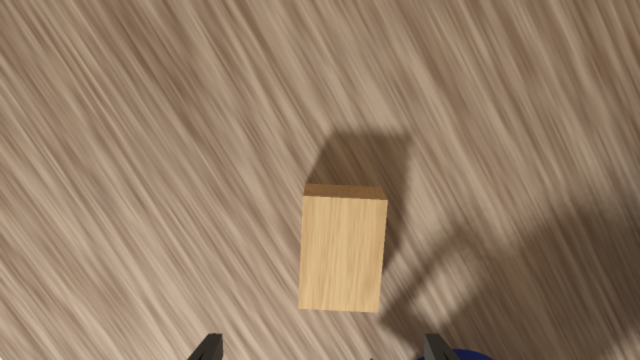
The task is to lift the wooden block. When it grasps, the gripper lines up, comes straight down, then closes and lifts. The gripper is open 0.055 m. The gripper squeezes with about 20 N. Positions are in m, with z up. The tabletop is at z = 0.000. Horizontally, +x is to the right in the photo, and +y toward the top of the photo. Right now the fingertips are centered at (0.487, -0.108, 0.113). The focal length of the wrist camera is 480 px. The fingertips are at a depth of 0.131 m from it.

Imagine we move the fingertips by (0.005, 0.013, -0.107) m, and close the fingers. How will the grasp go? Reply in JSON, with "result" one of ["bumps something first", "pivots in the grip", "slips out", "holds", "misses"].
{"result": "holds"}

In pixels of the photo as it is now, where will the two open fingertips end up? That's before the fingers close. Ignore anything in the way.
(276, 199) and (389, 198)

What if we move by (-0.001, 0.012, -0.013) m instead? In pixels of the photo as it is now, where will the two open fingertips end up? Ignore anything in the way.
(226, 284) and (413, 284)

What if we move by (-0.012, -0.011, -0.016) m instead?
(197, 346) and (374, 346)

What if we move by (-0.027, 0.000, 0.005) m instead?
(116, 354) and (325, 354)
